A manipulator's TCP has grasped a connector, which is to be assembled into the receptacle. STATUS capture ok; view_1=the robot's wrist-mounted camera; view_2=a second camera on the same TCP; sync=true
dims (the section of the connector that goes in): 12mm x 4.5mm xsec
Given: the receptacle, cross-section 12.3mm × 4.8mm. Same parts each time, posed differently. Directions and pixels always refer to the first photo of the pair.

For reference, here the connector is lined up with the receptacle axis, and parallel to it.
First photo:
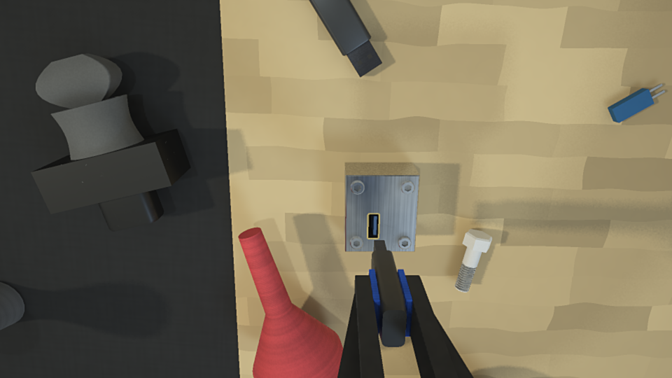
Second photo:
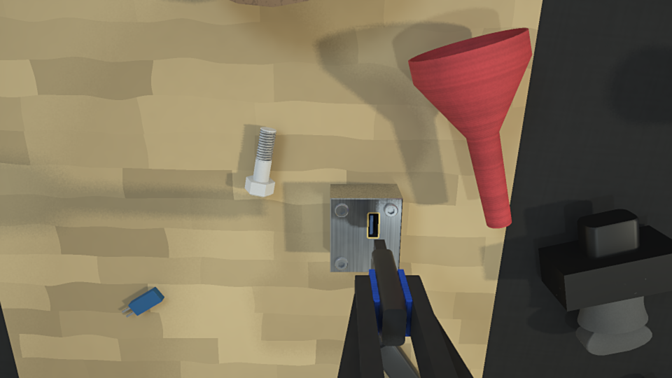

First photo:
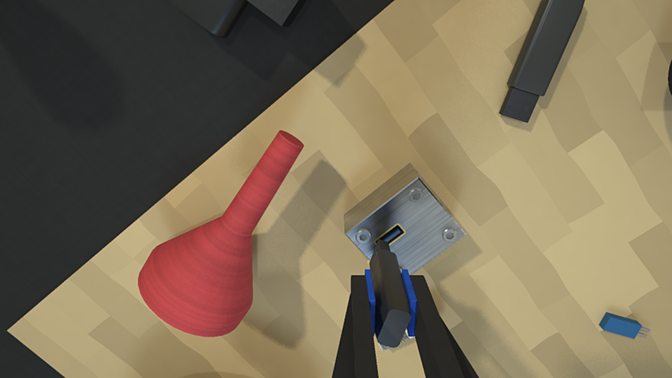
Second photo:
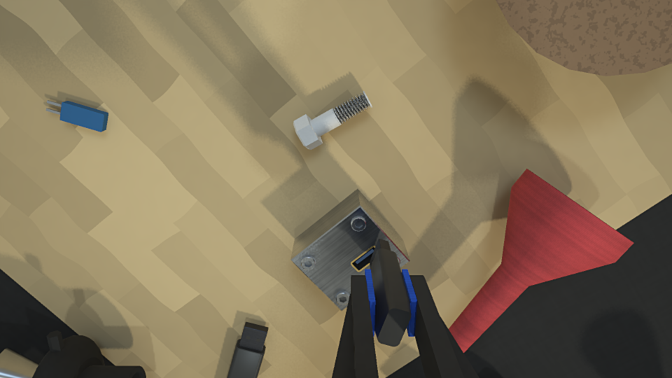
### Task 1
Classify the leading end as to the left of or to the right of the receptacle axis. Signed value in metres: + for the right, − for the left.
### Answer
-0.006
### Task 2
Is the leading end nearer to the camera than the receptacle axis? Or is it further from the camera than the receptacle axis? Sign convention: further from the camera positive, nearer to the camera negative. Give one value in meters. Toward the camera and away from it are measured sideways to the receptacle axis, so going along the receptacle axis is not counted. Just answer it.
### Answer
+0.004
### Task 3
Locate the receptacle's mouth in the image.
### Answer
[389, 237]
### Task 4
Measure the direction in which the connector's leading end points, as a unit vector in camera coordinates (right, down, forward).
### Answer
[0.00, -0.33, 0.94]

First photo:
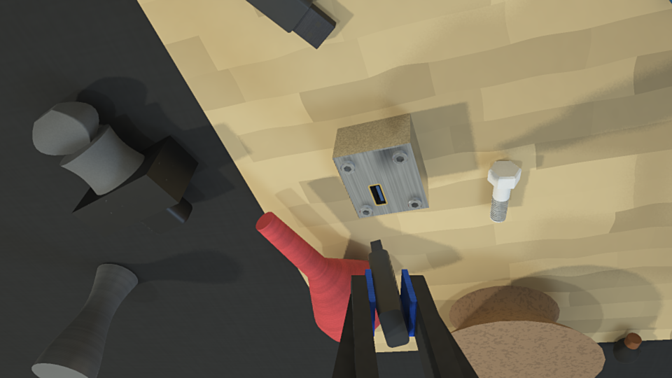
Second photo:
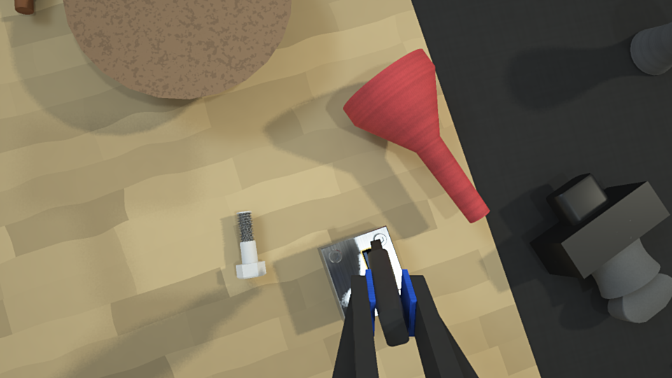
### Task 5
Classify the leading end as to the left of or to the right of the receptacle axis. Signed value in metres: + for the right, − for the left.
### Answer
+0.002
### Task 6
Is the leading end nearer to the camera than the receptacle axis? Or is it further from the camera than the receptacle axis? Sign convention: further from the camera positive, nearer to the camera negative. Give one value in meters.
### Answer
+0.005
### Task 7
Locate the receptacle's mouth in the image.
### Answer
[378, 194]
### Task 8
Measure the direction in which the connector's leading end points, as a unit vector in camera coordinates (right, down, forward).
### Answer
[0.00, -0.33, 0.94]

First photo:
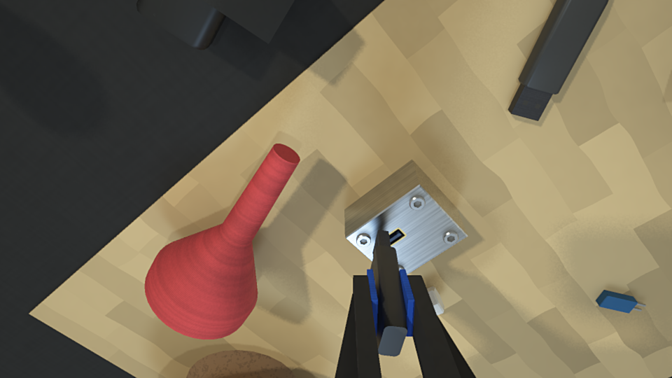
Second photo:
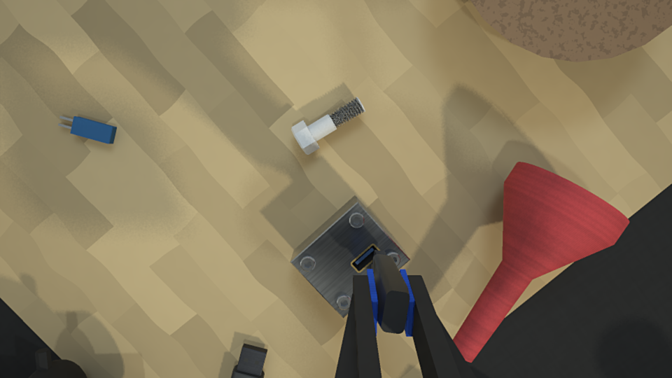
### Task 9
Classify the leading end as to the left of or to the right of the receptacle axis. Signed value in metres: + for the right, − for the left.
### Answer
-0.004
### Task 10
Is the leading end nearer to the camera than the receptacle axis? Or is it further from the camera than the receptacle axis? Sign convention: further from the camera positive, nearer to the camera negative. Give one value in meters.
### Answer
-0.002
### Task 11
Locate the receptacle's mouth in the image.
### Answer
[390, 239]
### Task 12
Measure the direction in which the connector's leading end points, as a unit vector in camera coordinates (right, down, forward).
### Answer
[0.01, -0.51, 0.86]

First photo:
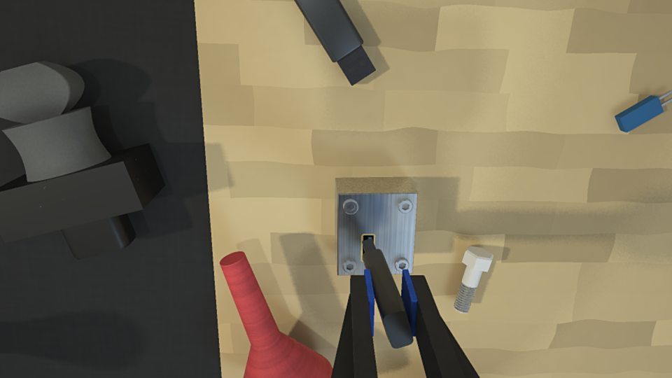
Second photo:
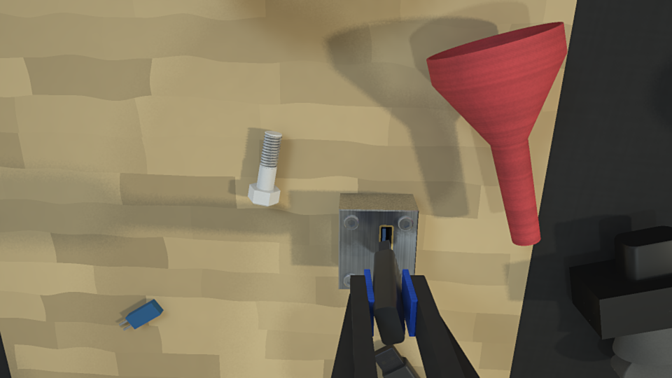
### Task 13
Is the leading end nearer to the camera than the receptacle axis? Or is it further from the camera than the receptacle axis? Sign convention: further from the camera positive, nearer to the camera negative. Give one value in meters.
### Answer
-0.002
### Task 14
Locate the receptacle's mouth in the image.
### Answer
[368, 247]
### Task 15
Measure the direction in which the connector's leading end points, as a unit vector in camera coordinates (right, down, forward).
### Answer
[-0.10, -0.35, 0.93]
